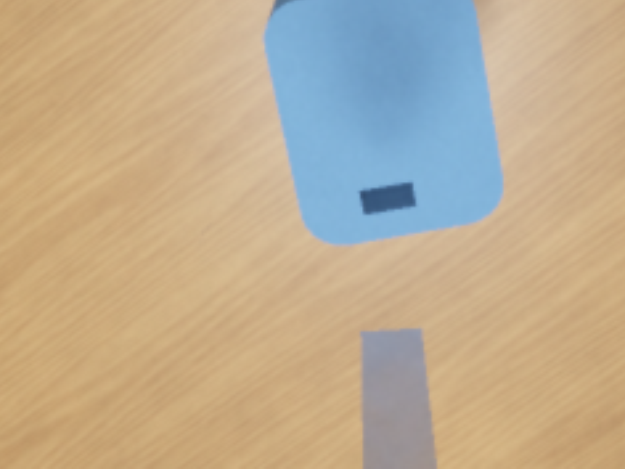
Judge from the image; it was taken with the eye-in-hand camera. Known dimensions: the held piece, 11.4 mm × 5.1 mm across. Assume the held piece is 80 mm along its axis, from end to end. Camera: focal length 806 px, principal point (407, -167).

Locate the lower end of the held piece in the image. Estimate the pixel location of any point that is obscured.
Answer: (391, 338)
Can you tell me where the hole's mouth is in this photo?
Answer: (387, 198)
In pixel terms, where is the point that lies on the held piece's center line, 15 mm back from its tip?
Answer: (395, 407)
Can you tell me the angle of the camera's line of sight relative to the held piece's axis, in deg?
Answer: 41°
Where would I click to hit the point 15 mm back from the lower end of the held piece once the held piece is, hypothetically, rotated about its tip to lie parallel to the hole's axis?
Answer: (392, 409)
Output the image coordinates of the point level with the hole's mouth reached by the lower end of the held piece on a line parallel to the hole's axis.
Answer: (388, 198)
